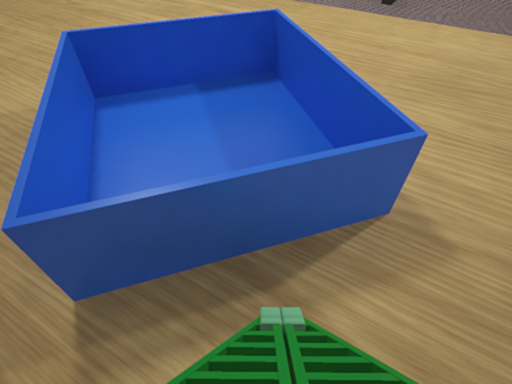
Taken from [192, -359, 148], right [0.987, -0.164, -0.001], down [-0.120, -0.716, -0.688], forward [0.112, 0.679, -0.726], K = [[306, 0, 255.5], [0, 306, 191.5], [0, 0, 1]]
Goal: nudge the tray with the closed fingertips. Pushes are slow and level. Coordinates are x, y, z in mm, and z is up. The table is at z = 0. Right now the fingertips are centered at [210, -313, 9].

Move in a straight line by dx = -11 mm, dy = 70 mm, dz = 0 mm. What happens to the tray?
It slides along with almost no turn.

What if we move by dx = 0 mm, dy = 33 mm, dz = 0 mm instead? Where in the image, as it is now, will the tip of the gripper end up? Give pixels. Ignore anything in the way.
[266, 261]

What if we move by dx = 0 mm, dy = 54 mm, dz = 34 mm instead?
[259, 187]

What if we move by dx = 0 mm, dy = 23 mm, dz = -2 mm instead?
[269, 282]
